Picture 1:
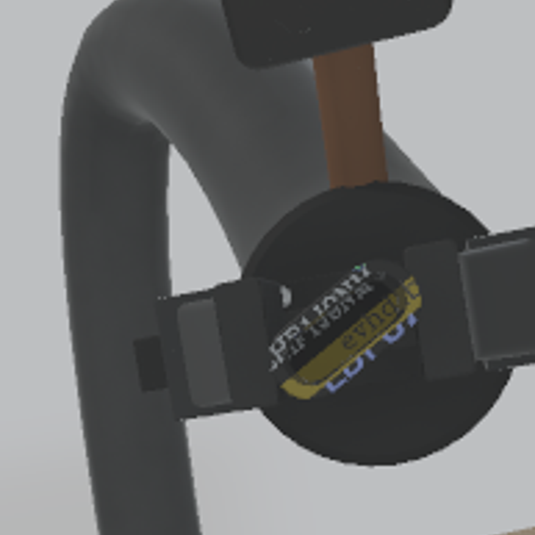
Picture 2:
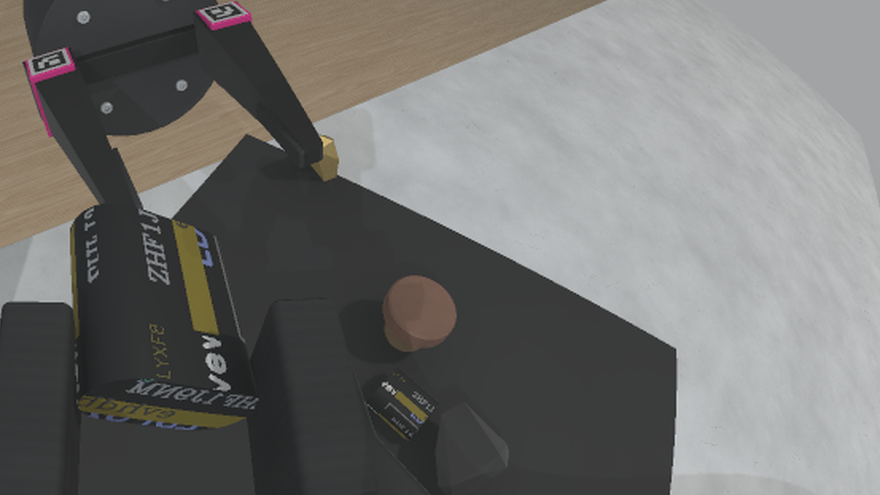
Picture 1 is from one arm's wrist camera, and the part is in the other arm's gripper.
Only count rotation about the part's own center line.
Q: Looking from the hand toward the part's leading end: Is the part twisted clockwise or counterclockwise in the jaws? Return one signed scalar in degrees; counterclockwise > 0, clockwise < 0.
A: -30.6
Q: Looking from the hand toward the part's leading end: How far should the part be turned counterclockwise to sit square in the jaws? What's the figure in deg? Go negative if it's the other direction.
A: 30.6
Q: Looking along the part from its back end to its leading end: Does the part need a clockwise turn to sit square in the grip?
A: no
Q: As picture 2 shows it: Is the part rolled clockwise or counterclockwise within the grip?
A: clockwise
